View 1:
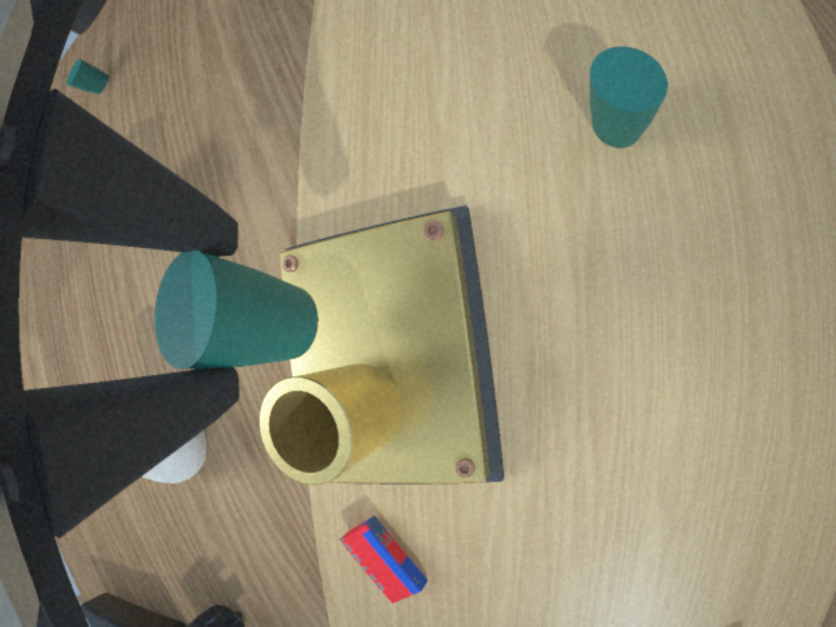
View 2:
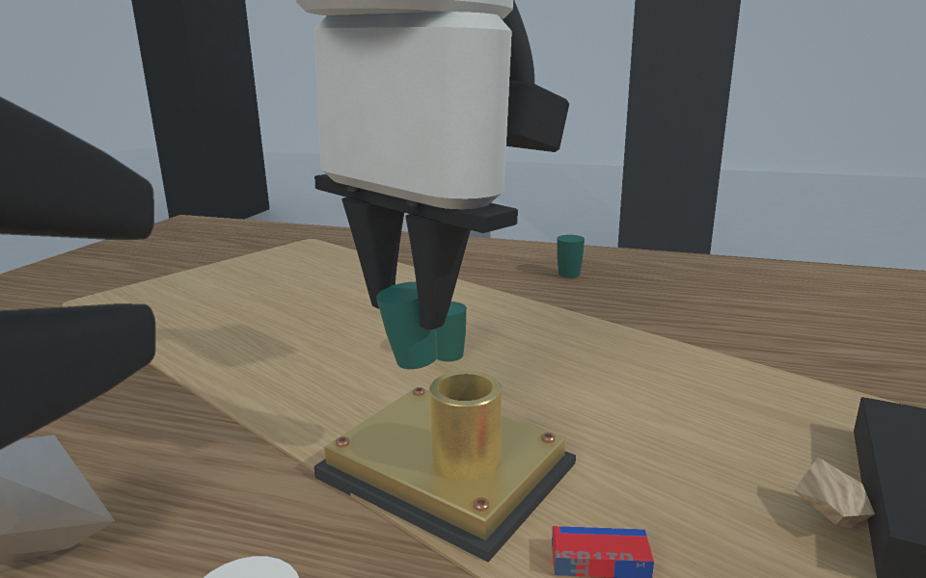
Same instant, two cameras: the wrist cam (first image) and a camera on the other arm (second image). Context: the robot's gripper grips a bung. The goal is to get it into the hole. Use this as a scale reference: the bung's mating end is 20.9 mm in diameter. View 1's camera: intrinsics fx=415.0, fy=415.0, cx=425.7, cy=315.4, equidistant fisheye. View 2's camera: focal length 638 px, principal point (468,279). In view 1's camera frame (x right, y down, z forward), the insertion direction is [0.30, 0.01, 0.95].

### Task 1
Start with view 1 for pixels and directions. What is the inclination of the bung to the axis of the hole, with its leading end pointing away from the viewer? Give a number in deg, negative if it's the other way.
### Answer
-5

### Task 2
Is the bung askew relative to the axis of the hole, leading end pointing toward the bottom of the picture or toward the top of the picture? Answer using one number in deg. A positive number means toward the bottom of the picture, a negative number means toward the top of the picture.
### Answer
6

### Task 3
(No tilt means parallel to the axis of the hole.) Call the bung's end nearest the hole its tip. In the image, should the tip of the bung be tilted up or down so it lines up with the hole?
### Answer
up

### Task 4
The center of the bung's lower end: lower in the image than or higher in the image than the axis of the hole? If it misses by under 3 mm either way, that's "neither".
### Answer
Higher

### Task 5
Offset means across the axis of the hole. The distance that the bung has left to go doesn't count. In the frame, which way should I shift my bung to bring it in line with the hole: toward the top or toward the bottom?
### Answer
bottom
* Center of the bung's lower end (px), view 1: (290,322)
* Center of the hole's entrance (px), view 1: (301,432)
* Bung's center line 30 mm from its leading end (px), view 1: (184,309)
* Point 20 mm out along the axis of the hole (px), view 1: (249,453)
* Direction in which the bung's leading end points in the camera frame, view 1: [0.41, 0.10, 0.91]
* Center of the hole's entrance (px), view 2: (465,386)
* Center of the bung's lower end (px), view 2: (417,358)
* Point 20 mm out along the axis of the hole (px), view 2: (464,340)
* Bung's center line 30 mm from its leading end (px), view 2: (403,293)
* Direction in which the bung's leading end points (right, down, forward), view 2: [0.15, 0.92, 0.36]
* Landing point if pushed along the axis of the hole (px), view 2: (417,365)
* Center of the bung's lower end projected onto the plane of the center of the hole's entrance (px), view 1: (298,322)

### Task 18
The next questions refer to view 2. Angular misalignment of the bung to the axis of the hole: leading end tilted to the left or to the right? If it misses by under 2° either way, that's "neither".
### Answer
Right

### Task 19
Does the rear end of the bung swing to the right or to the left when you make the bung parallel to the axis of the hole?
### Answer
Right
